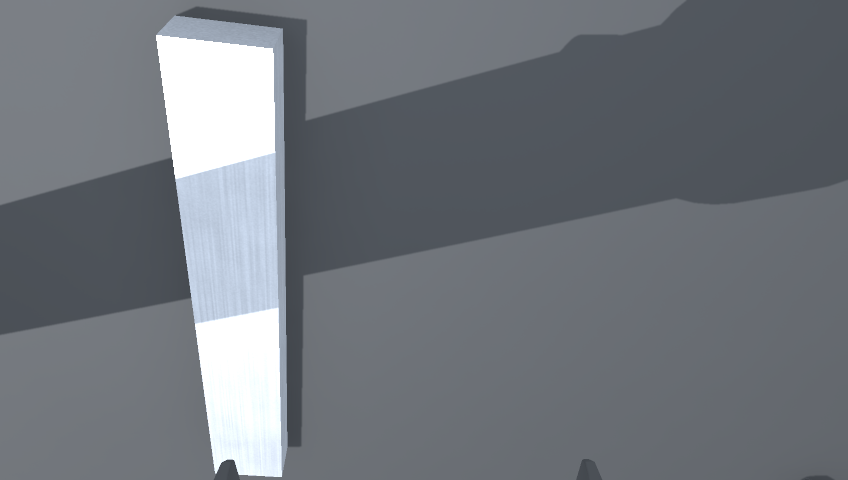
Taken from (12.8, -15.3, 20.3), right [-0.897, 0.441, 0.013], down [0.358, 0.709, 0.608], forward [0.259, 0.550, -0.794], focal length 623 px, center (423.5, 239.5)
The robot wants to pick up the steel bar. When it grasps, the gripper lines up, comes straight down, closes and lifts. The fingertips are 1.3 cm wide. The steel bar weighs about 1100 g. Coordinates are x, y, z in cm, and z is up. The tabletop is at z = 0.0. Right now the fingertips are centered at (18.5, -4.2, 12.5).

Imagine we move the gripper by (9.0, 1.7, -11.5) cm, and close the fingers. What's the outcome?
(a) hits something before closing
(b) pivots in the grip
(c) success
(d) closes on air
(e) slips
c

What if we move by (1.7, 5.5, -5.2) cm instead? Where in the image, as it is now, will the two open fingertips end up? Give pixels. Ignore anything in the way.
(329, 429) and (547, 429)

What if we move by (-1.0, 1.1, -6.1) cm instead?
(333, 300) and (580, 301)

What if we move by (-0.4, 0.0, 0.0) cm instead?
(251, 469) and (593, 468)

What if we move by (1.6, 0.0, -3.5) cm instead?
(218, 372) and (494, 372)

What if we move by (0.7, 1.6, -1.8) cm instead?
(268, 448) and (555, 448)

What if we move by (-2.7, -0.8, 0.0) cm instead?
(327, 419) and (696, 419)

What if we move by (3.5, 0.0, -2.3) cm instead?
(150, 427) and (434, 427)
